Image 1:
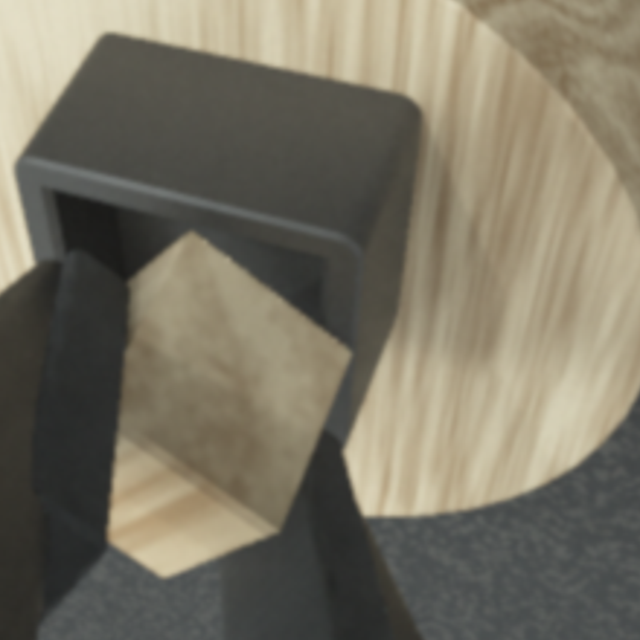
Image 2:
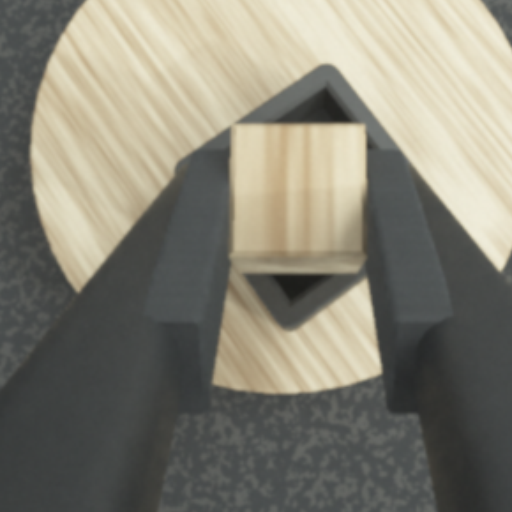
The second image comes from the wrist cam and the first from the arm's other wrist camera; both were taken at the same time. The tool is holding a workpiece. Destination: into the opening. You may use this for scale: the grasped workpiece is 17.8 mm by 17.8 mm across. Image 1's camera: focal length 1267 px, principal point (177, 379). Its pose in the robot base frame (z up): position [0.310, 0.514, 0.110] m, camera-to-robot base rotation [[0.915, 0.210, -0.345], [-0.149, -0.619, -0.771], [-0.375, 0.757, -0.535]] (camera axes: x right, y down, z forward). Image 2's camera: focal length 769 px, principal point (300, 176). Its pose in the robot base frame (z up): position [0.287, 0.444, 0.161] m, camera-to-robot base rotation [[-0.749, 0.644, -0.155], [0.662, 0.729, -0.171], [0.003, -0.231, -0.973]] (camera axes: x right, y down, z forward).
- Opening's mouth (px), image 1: (188, 319)
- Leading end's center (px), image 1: (220, 324)
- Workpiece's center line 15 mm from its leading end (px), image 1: (157, 455)
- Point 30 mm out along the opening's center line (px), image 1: (51, 587)
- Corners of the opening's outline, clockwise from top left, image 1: (48, 192), (320, 262), (312, 431), (82, 364)
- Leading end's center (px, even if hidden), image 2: (298, 216)
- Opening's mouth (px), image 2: (308, 189)
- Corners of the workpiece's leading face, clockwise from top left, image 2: (246, 165), (350, 165), (351, 269), (244, 269)
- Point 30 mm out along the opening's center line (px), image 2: (311, 136)
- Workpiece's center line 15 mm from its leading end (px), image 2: (298, 196)
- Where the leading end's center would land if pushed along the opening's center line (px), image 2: (298, 218)
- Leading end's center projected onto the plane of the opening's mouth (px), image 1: (227, 311)

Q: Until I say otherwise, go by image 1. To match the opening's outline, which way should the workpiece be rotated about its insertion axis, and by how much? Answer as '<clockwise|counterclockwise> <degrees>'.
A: counterclockwise 36

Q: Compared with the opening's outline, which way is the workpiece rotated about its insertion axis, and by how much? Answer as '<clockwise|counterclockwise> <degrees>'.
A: clockwise 36

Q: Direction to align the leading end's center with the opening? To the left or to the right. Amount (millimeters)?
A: Left, 3.0 mm

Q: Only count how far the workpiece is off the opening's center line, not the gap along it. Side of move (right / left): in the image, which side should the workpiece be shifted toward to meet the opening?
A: Left

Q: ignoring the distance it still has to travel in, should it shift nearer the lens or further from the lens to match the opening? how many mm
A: further from the lens, 4.0 mm

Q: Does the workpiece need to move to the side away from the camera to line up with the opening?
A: Yes

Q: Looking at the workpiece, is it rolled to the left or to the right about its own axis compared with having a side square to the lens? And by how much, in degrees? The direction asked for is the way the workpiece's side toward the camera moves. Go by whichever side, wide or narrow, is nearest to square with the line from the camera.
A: Right, 18 degrees

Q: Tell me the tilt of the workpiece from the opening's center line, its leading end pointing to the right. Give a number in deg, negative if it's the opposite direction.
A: 0
